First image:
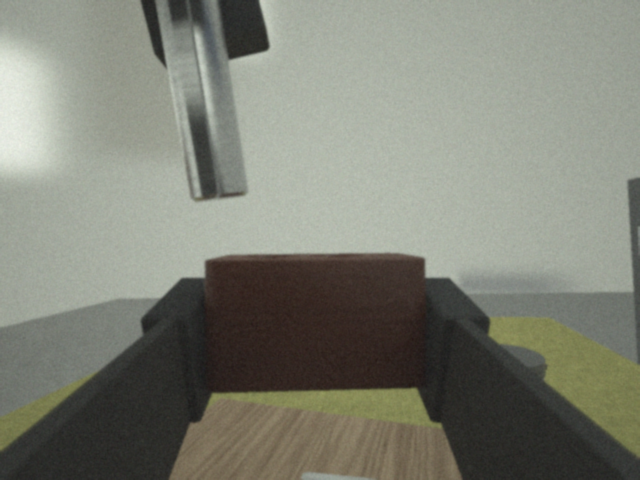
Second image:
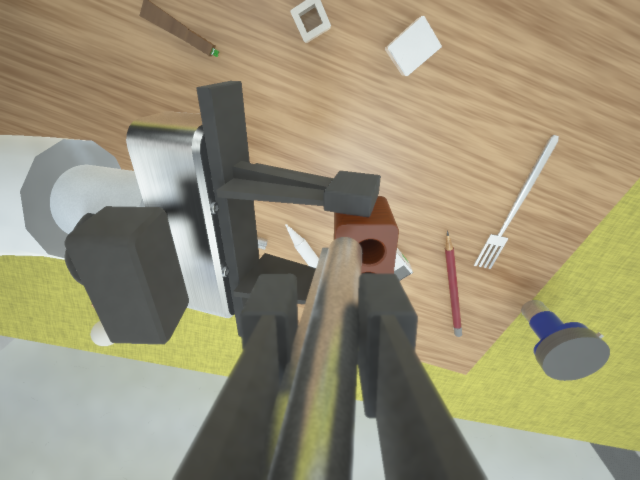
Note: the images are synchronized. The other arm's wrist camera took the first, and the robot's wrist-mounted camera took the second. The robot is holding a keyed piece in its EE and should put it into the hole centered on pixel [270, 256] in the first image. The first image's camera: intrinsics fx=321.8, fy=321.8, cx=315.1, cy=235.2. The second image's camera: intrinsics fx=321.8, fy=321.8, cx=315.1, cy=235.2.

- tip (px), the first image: (221,199)
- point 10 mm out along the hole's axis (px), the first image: (270,212)
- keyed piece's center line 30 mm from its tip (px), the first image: (194,40)
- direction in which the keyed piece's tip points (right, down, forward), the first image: [0.13, 0.98, 0.12]
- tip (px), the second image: (345,251)
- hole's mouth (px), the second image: (369,253)
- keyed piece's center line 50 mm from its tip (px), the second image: (327,367)
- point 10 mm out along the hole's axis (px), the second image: (373,269)
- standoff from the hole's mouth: 12.1 mm
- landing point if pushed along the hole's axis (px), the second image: (343,233)
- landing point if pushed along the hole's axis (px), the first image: (221,259)
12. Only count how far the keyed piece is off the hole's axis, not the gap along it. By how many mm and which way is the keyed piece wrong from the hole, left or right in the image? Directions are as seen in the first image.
10.3 mm left
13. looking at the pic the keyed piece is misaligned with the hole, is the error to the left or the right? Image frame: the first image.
to the left
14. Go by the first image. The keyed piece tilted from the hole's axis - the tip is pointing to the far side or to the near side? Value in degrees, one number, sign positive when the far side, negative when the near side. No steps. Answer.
+6
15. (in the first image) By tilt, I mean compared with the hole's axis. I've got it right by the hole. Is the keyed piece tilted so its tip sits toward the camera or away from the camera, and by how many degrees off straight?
Tip away from the camera, 6°
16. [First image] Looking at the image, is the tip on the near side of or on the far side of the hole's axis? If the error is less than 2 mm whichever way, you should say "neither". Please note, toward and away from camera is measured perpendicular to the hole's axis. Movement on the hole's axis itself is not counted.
near side
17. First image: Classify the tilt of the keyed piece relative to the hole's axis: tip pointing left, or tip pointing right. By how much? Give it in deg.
right, 8 deg
